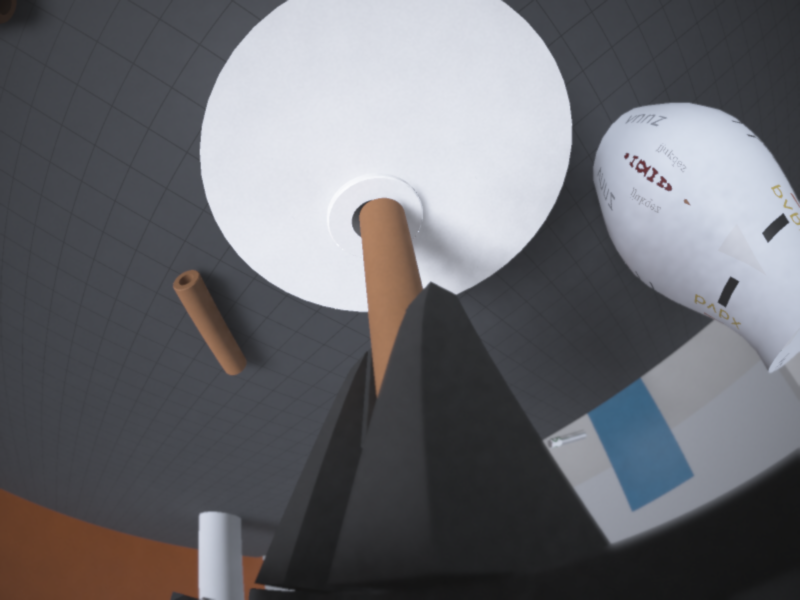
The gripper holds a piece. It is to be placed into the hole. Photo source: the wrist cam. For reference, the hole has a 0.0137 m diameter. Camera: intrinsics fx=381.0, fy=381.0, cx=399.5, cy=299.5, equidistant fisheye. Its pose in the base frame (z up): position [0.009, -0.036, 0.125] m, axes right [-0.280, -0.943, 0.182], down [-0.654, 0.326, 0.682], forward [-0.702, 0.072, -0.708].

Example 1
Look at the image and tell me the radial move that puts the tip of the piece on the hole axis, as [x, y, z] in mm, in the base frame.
[-1.6, 2.1, 0.0]
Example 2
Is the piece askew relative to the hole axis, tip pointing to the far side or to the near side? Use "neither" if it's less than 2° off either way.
near side
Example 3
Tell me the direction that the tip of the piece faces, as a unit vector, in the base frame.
[0.05, -0.07, -1.00]
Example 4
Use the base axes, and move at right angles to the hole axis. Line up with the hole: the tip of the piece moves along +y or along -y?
+y
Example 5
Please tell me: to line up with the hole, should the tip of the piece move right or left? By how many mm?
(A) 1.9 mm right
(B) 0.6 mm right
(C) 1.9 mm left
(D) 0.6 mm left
C
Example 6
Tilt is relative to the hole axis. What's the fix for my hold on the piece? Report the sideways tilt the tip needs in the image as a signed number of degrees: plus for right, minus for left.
-3.7°
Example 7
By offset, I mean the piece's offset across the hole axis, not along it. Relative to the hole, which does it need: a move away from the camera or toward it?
away
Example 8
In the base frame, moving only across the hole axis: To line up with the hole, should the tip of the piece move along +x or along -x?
-x
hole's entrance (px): x=376, y=220
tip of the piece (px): x=382, y=216
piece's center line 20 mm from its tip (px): x=390, y=266
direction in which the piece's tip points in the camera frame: [-0.13, -0.74, 0.66]
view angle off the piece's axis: 35.7°
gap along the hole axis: 1.8 mm
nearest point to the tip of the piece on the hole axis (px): x=376, y=223
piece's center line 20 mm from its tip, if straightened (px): x=395, y=261
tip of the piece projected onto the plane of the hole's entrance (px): x=381, y=213
